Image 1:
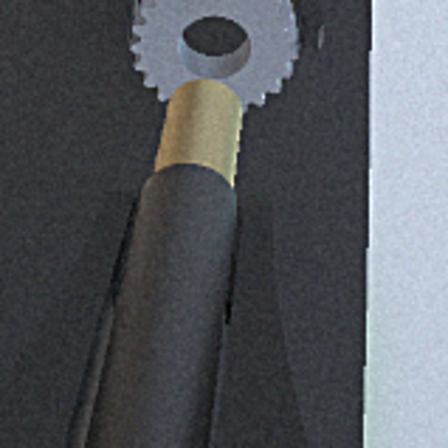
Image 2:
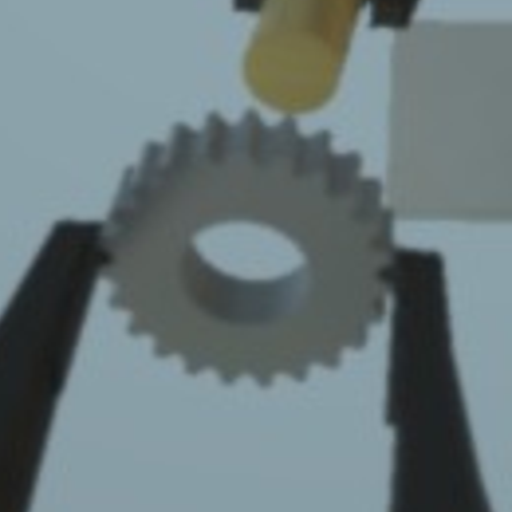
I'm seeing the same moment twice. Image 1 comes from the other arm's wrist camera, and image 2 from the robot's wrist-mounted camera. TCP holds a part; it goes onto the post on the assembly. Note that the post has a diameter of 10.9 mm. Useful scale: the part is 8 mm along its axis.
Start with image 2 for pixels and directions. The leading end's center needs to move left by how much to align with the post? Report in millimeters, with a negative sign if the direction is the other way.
1.5

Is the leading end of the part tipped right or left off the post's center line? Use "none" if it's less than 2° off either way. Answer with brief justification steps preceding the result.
Leading end at (252, 230)
10 mm back along its center line: (241, 290)
If it were straight, that would be at (232, 290)
The difference has a component of 8.3 px right
At about 10.78 px/mm, that's 8.3 / 10.78 = 0.8 mm
Its back end leans asin(0.8 / 10) = 5° that way, so its leading end points left
Answer: left

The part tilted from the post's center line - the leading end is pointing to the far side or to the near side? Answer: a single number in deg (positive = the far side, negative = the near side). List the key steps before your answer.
Leading end at (252, 230)
10 mm back along its center line: (241, 290)
If it were straight, that would be at (232, 290)
The difference has a component of 2.4 px to the near side
At about 8.24 px/mm, that's 2.4 / 8.24 = 0.3 mm
Its back end leans asin(0.3 / 10) = 2° that way, so its leading end points to the far side
Answer: 2

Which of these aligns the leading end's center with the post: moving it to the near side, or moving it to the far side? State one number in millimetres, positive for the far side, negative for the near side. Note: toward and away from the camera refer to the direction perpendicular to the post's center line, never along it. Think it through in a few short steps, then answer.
Image 2: leading end at (252, 230), post at (290, 72)
Image 1: leading end at (214, 48), post at (205, 110)
Let g be the gap along the axis, d the offset away from image 2's camera, and s the offset to the right in image 2
s ≈ 1.5 mm
In image 2 it looks 16.0 mm out along the axis: 0.52 g + 0.85 d - 0.01 s = 16.0
In image 1 it looks 10.6 mm out along the axis: 0.54 g - 0.79 d - 0.3 s = 10.6
Solving: g = 25.3 mm, d = 3.3 mm
Answer: -3.3
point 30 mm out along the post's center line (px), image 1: (221, 16)
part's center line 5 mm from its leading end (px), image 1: (214, 33)
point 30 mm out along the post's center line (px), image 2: (237, 226)
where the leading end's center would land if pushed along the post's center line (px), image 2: (295, 100)
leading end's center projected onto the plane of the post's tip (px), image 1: (200, 130)

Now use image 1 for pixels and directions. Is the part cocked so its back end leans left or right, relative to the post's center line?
left

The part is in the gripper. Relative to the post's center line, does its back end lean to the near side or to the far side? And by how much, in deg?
0°
